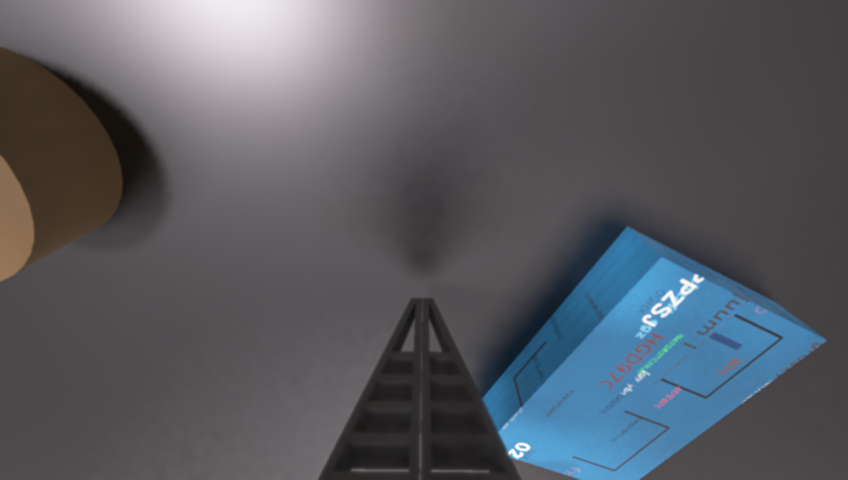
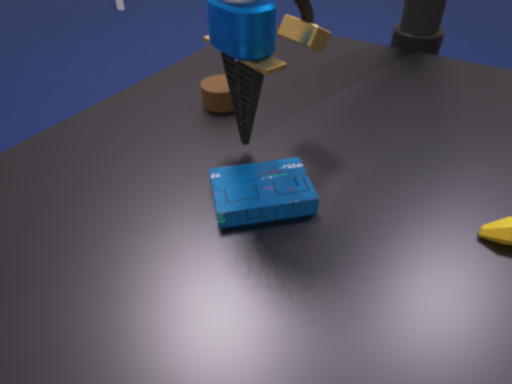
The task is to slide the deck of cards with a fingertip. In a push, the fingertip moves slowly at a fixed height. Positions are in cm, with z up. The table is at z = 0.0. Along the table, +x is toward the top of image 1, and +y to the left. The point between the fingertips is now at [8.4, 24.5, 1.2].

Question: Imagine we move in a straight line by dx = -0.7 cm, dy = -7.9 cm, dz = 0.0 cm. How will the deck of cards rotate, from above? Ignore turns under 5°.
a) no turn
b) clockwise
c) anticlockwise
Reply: b

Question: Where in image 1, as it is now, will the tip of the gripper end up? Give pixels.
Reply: [657, 321]

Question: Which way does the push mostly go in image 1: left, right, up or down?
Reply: right

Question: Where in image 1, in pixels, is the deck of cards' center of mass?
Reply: [624, 377]

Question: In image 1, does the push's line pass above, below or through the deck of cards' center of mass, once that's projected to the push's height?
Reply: Above it

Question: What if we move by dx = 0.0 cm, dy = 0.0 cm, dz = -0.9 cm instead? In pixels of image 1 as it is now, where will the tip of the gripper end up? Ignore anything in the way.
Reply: [422, 289]

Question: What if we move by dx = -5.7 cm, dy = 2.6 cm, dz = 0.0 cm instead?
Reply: [358, 419]

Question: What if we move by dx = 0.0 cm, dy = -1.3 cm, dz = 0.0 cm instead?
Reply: [460, 305]

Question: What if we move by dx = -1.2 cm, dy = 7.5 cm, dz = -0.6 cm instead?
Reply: [213, 321]

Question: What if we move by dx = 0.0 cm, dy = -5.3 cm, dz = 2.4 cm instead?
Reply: [617, 362]

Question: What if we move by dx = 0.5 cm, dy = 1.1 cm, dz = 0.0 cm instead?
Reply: [387, 293]
